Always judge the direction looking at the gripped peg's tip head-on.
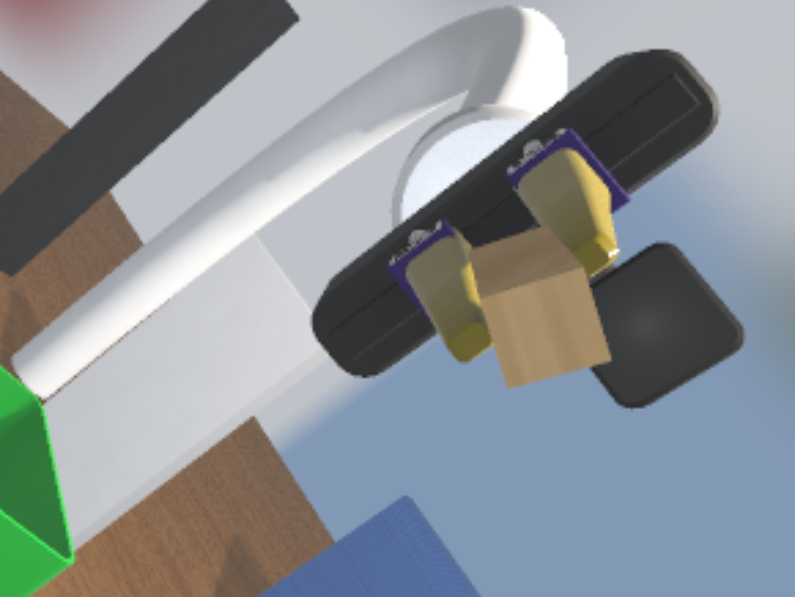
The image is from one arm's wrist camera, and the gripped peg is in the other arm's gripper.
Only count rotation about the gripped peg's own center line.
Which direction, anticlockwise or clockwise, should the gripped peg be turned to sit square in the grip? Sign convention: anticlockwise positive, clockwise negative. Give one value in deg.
21
